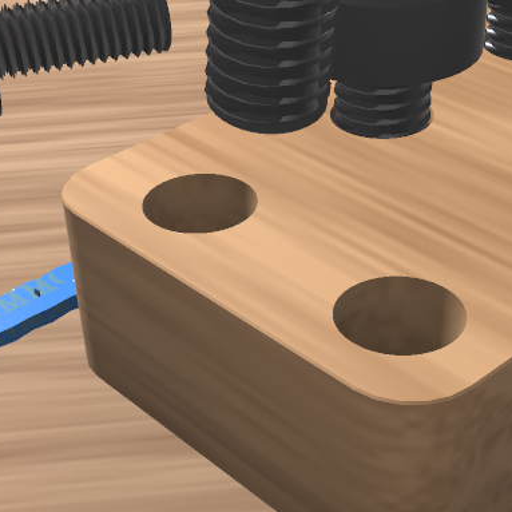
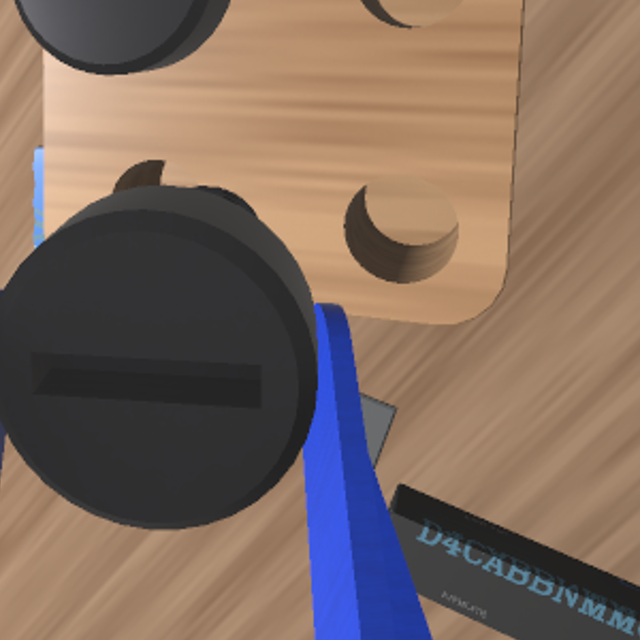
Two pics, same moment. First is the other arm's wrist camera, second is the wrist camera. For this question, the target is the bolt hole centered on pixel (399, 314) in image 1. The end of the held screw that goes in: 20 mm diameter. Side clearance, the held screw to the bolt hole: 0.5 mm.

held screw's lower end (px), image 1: (266, 100)
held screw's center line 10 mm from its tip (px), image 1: (270, 44)
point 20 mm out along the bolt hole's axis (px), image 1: (405, 203)
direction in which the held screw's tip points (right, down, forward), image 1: [-0.06, 0.69, 0.72]
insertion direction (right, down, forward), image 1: [0.03, 0.78, 0.62]
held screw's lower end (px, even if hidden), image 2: (209, 239)
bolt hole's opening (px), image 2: (400, 229)
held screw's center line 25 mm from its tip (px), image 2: (191, 278)
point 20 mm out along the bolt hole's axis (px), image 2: (390, 251)
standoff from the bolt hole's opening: 0.0258 m
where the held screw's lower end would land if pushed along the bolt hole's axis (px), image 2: (243, 213)
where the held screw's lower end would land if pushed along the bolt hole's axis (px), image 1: (270, 238)
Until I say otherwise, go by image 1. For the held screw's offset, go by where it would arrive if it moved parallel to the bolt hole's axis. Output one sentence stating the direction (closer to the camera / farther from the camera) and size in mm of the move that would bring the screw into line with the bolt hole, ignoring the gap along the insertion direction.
Move it 21.7 mm closer to the camera.
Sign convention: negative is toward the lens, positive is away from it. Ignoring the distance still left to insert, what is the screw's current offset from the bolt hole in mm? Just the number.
21.7
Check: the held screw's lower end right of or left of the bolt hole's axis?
left
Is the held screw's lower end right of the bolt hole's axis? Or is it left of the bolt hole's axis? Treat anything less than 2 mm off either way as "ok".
left
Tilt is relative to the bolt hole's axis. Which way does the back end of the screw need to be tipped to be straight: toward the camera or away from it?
The back end needs to be tipped away from the camera.
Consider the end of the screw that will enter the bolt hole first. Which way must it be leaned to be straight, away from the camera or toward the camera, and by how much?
Toward the camera, 7.1°
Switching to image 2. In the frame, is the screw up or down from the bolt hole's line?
It's up from the line in the frame.
